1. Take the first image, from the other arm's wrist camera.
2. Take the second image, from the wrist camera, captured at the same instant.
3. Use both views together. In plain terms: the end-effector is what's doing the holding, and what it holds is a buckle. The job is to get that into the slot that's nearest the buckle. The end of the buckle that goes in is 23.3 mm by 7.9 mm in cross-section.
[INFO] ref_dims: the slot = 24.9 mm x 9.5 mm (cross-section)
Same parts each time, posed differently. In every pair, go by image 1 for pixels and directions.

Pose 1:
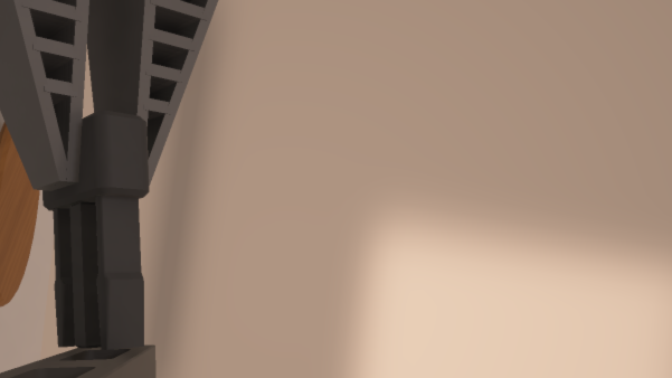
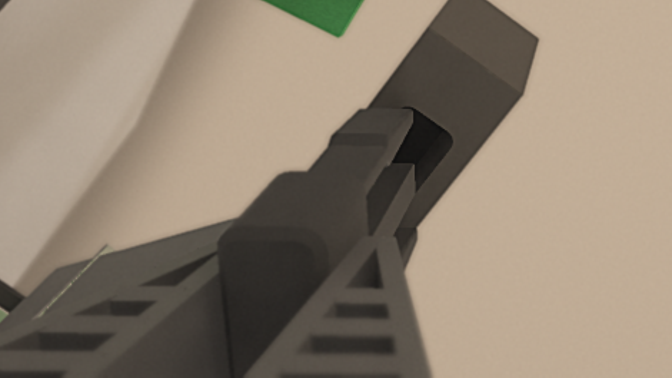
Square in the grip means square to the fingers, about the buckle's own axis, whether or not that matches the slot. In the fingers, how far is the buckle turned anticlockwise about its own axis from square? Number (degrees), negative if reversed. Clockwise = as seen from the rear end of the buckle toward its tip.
0
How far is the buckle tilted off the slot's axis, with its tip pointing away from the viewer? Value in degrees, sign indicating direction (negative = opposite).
0
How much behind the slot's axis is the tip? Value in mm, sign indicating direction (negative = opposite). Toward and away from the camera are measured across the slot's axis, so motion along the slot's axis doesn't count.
2.0
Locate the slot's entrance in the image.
[98, 354]
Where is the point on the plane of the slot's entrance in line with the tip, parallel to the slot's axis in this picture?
[99, 353]
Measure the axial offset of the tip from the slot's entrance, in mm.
1.3 mm

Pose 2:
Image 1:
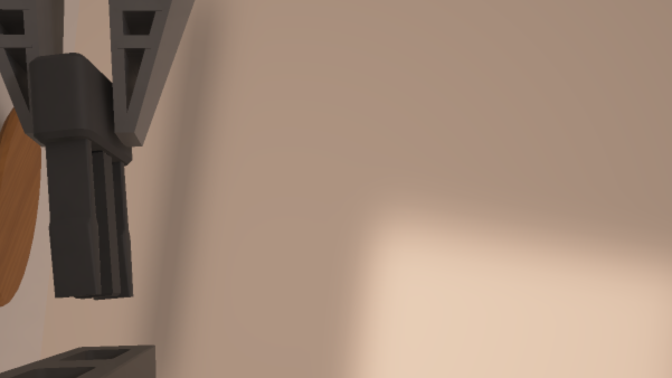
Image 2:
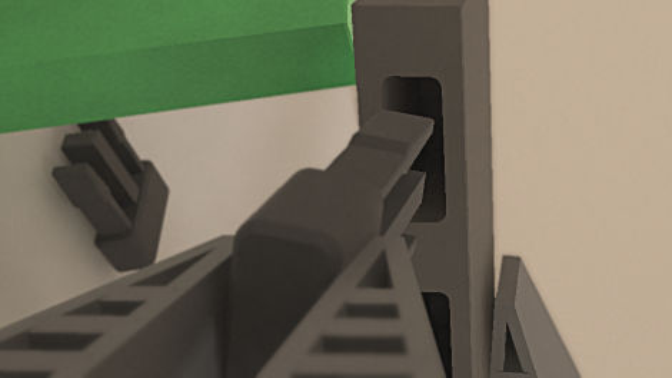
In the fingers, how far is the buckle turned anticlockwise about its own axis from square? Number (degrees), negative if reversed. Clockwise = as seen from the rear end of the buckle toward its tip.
-10
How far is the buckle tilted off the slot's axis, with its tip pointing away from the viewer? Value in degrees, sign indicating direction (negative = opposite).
-3
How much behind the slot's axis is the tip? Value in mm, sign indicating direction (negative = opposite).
0.1
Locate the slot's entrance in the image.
[98, 354]
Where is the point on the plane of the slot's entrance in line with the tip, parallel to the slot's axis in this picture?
[98, 354]
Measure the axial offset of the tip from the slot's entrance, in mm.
10.9 mm

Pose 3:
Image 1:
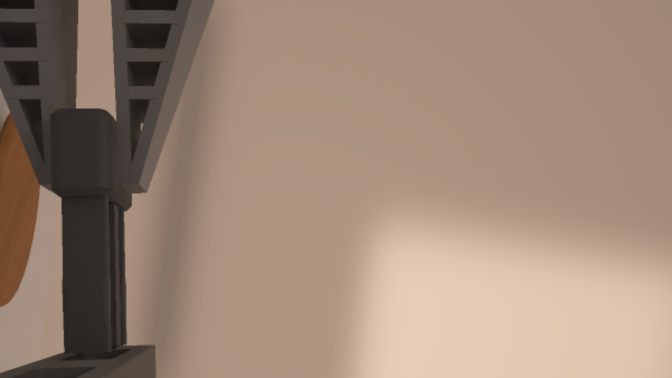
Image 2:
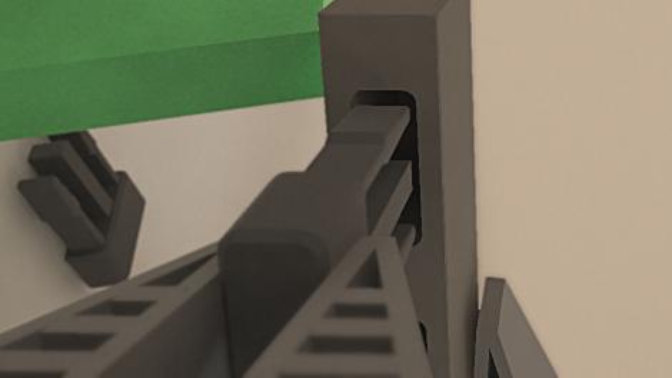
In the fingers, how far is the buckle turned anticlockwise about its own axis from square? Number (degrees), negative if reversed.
0
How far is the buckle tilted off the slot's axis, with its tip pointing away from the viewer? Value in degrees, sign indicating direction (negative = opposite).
0
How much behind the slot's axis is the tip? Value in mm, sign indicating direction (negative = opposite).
0.0
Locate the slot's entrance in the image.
[98, 354]
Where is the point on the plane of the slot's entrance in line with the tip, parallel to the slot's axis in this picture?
[98, 354]
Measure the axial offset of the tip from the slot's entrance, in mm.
1.1 mm

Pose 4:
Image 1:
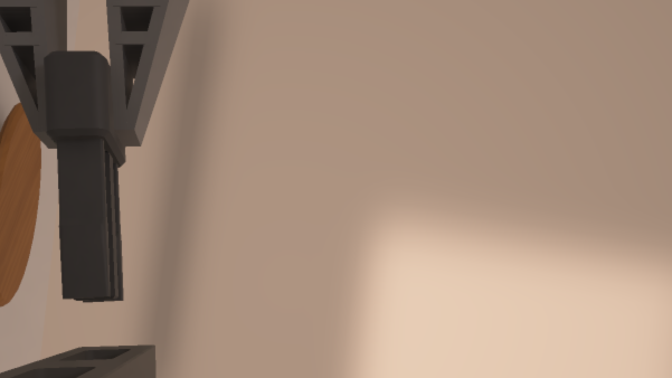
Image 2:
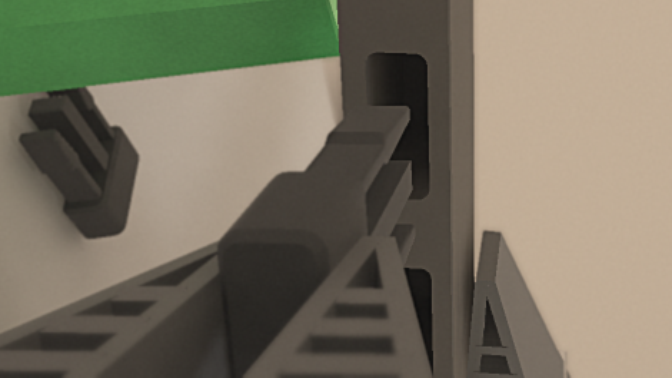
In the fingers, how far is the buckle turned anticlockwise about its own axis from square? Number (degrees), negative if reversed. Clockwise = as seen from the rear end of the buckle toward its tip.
0
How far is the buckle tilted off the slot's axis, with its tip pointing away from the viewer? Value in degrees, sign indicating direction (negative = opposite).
-2
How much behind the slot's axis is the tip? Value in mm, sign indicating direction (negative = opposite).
-2.5
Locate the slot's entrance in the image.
[98, 354]
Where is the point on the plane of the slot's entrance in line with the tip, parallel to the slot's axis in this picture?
[96, 355]
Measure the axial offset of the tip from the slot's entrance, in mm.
10.4 mm

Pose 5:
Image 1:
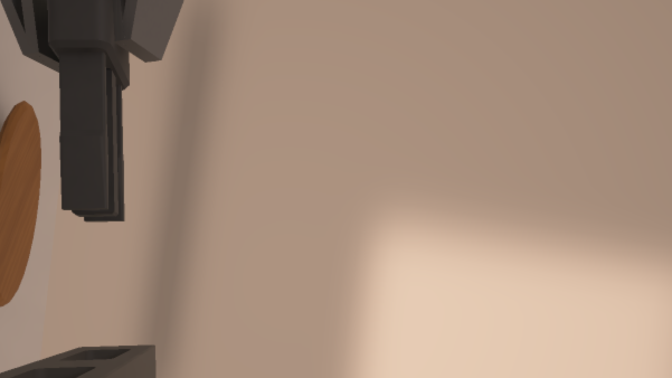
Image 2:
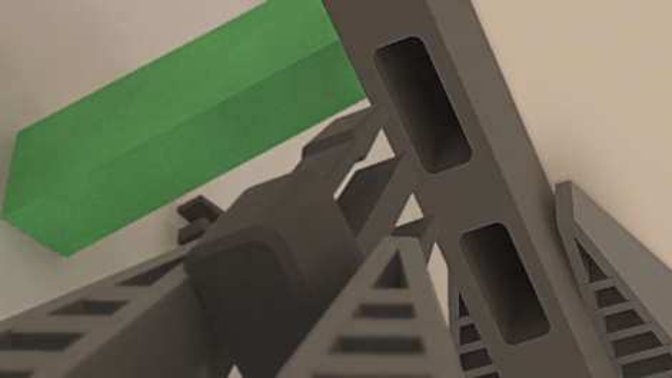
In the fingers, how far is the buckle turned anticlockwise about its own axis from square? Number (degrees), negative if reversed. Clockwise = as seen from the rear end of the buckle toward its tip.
21
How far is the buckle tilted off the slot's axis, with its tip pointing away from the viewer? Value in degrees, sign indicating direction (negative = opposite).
0
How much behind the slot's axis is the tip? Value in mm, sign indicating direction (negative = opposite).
-0.5
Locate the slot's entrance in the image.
[98, 354]
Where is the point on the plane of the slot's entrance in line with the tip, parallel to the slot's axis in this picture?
[98, 354]
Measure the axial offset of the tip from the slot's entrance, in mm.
26.5 mm
